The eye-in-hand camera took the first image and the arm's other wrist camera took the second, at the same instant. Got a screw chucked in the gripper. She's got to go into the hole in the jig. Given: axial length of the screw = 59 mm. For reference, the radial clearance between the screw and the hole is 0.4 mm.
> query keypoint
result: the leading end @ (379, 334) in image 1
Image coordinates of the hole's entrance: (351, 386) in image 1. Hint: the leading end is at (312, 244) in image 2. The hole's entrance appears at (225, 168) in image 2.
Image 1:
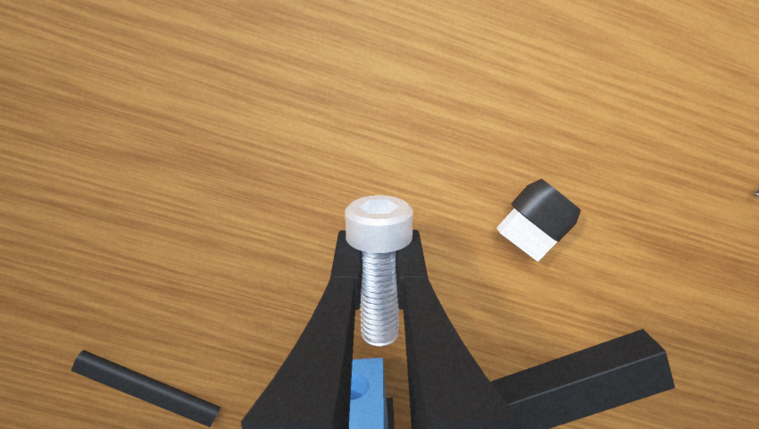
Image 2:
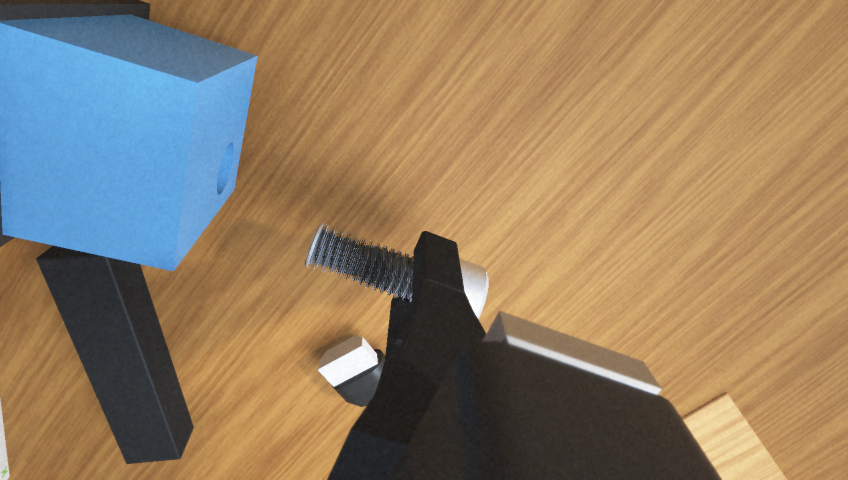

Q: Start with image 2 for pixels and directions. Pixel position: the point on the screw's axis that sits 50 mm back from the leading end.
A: (452, 293)
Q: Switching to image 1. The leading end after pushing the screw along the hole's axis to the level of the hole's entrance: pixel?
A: (384, 393)
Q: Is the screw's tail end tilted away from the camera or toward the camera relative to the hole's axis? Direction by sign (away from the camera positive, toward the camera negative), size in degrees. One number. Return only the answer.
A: -6.0
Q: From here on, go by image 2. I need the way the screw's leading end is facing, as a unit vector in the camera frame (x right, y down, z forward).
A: [-0.93, -0.34, -0.16]
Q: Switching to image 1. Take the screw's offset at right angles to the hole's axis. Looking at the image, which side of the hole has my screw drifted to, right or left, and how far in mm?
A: Right, 15 mm
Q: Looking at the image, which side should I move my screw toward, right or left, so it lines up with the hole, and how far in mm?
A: Left, 15 mm
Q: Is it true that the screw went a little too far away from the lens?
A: No
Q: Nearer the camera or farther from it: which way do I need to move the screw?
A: Farther from it.
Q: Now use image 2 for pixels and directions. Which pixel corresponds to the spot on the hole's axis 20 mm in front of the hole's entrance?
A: (290, 186)
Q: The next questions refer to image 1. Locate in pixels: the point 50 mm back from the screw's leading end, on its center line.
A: (379, 227)
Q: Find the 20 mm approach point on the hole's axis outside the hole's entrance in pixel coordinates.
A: (346, 350)
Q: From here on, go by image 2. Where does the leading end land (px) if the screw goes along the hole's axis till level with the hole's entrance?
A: (213, 219)
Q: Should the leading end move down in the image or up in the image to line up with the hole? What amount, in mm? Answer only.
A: Up, 16 mm
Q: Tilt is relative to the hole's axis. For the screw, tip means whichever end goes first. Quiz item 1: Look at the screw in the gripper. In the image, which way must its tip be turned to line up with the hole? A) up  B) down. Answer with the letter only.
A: B
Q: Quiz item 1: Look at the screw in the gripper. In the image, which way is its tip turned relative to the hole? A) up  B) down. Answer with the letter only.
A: A
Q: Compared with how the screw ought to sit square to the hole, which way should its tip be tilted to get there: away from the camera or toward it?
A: Toward it
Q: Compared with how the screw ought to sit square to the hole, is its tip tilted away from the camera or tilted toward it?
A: Away from the camera
